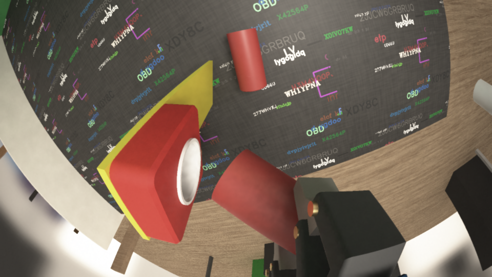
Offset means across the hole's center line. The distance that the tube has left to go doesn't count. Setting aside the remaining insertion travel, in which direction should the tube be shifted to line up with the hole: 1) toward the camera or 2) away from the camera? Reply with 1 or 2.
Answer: 2
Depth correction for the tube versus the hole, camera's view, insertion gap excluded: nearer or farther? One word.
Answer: farther
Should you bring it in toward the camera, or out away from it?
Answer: Out away from it
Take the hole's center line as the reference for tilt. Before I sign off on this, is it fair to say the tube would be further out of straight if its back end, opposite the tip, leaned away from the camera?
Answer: No
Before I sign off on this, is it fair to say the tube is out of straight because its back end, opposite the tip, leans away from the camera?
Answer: No
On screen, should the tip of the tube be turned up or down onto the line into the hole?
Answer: down
